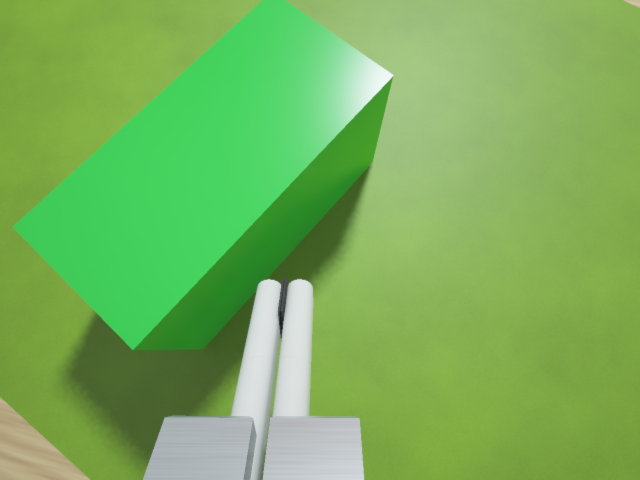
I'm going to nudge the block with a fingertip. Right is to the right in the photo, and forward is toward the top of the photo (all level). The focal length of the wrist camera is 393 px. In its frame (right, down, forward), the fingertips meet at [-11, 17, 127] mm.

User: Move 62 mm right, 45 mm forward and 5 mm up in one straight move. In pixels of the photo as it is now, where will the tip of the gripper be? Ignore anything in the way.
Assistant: [469, 158]

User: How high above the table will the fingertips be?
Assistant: 70 mm

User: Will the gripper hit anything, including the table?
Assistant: No
